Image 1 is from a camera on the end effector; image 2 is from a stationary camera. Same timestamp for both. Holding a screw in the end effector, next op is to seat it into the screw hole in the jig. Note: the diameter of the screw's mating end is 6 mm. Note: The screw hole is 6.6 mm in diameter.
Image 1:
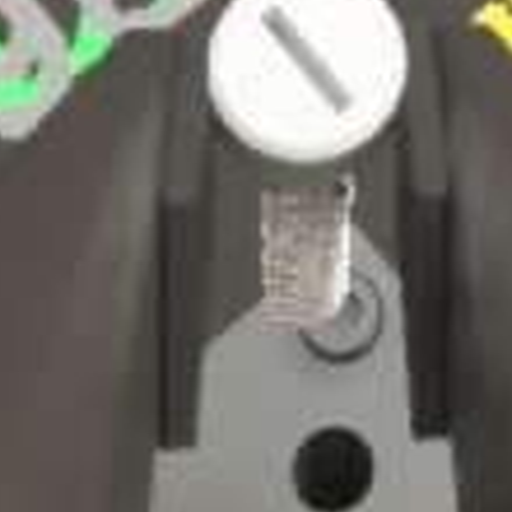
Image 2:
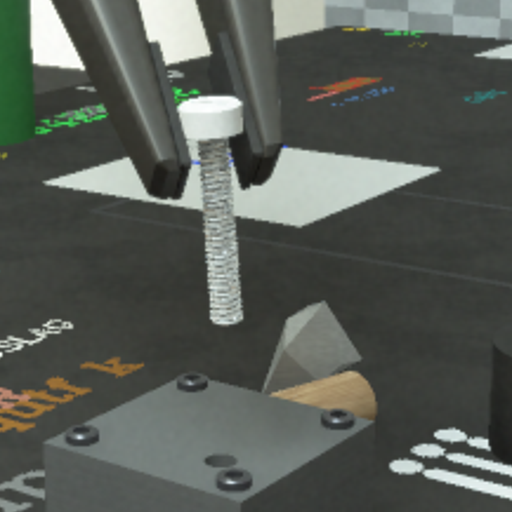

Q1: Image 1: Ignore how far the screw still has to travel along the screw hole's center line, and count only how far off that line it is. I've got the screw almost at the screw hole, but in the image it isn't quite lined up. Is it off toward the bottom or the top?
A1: top

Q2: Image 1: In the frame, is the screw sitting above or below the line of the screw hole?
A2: Above
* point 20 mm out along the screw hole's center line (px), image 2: (220, 364)
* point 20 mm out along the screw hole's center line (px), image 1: (315, 400)
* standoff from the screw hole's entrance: 30.5 mm

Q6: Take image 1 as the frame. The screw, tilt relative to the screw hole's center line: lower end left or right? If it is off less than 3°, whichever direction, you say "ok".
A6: left

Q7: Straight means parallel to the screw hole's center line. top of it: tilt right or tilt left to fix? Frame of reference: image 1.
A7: left
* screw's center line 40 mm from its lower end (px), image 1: (306, 70)

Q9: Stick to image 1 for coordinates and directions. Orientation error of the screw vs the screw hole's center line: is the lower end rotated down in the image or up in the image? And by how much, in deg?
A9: 0°
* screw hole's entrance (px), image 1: (333, 470)
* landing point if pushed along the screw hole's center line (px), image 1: (333, 402)
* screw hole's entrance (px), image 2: (220, 460)
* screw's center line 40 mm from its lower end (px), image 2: (210, 112)
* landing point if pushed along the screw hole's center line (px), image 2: (228, 471)
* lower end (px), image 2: (227, 320)
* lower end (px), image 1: (305, 285)
